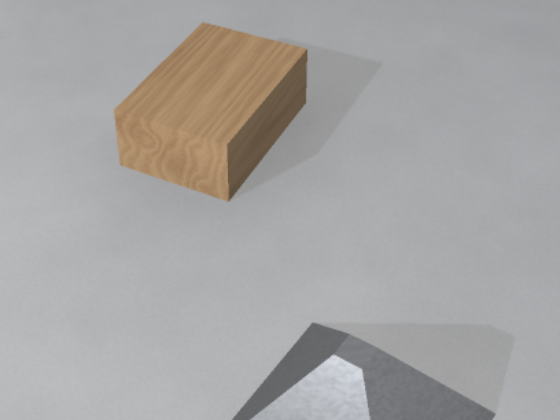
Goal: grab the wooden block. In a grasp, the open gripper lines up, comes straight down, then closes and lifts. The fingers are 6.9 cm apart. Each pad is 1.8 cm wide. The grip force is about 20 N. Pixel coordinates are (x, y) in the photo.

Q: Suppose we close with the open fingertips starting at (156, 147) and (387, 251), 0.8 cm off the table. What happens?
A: A finger hits the wooden block on the way in.
